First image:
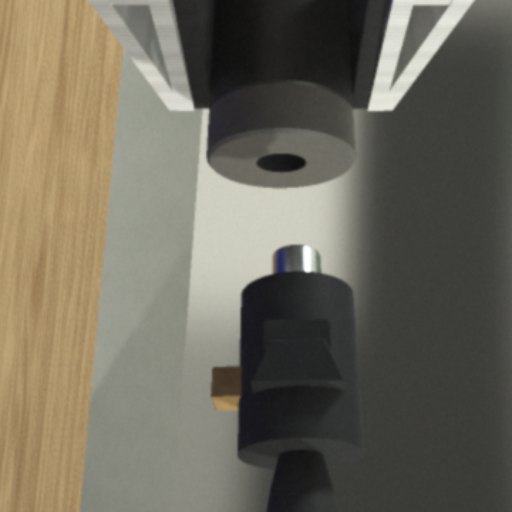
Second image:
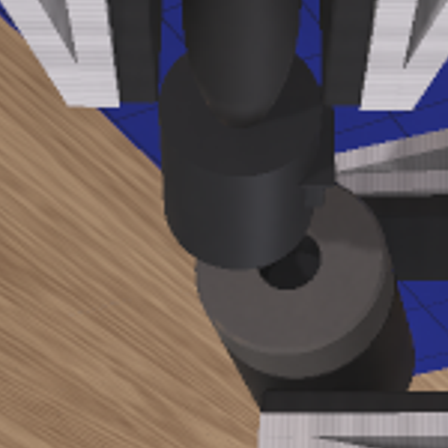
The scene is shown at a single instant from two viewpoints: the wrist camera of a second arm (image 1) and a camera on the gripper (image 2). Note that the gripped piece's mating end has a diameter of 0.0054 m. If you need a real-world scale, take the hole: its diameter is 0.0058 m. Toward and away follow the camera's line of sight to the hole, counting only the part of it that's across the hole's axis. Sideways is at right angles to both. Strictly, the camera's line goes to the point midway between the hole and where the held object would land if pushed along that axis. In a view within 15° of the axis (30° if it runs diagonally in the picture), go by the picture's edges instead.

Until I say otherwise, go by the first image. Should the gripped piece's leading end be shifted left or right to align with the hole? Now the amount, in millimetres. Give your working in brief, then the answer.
Tip at (296, 255), hole at (281, 163)
Gap along the axis ≈ 10.0 mm
Pushed straight in, it lands at (295, 170)
Its miss has a component of 13.6 px right
Scale that way ≈ 8.58 px/mm
Offset = 13.6 / 8.58 = 1.6 mm
Answer: left, 1.6 mm

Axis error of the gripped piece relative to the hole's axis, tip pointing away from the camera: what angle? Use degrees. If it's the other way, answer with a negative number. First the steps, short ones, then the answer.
If it were straight, the gripped piece would be seen about 75° from end-on
It's seen about 63° from end-on
Its rear end leans 75 - 63 = 12° closer to the camera, so its tip points farther from the camera
Answer: 12

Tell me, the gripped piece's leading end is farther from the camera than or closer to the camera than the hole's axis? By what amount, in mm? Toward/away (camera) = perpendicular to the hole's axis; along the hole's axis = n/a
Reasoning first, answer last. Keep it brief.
The first image: tip at (296, 255), hole at (281, 163)
The second image: tip at (238, 226), hole at (289, 259)
Let g be the gap along the axis, d the offset away from the first image's camera, and s the offset to the right in the first image
s ≈ 1.6 mm
In the first image it looks 10.2 mm out along the axis: 0.93 g + 0.38 d = 10.2
In the second image it looks -2.8 mm across the axis (right is positive): -0.93 d - 0.37 s = -2.8
Solving: g = 10.0 mm, d = 2.4 mm
Answer: farther, 2.4 mm

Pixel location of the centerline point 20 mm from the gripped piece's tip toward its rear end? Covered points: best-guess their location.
(300, 455)

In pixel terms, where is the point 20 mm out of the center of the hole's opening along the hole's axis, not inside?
(281, 347)

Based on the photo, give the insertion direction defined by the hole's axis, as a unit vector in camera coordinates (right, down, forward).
[0.00, -0.87, 0.49]

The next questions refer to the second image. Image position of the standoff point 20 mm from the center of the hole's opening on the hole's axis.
(243, 149)

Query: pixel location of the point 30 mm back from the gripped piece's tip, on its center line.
(241, 25)

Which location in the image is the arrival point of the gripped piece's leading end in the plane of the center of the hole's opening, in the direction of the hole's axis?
(261, 277)

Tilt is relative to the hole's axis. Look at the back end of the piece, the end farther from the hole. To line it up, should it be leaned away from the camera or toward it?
Away

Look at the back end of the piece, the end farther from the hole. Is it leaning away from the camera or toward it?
Toward it
